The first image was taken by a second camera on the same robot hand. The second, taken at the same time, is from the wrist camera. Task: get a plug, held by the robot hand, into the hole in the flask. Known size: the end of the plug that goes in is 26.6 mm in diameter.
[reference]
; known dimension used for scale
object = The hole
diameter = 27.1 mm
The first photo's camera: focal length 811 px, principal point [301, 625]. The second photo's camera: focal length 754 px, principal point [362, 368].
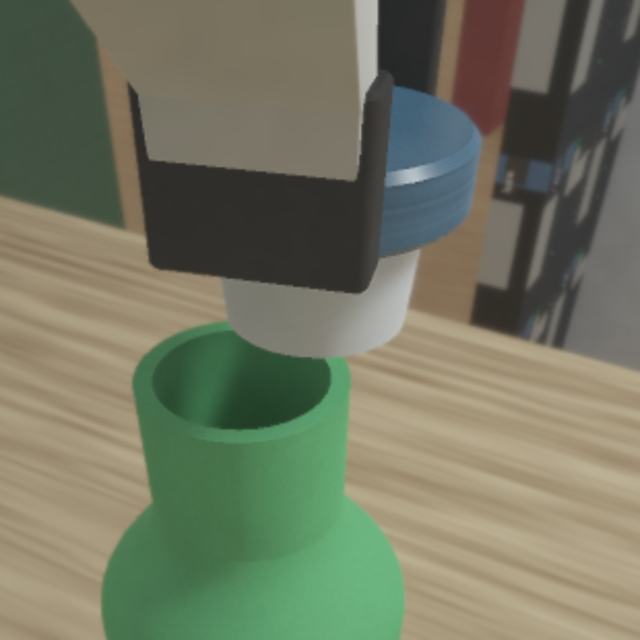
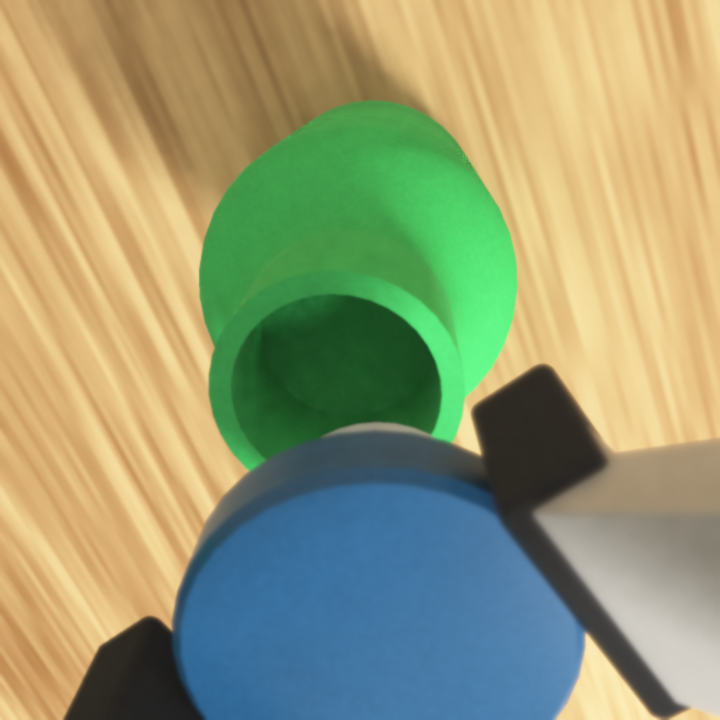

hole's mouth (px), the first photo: [242, 376]
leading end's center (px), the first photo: [315, 312]
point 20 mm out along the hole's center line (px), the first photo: [234, 242]
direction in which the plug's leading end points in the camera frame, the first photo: [-0.02, 0.68, 0.74]
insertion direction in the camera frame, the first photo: [-0.01, 0.65, 0.76]
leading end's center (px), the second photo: [378, 515]
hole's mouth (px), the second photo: [335, 395]
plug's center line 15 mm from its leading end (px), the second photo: [377, 597]
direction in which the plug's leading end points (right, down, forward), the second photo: [0.02, -0.36, 0.93]
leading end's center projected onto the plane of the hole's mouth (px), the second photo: [381, 463]
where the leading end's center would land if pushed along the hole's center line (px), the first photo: [313, 390]
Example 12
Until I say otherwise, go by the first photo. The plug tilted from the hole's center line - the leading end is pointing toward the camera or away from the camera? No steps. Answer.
toward
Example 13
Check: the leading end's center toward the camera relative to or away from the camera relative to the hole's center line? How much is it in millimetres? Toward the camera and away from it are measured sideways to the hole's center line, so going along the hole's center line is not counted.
4.0 mm toward
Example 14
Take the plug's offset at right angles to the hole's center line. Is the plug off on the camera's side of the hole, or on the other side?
the camera's side
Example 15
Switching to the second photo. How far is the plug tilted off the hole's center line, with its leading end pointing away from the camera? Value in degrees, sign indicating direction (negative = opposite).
1
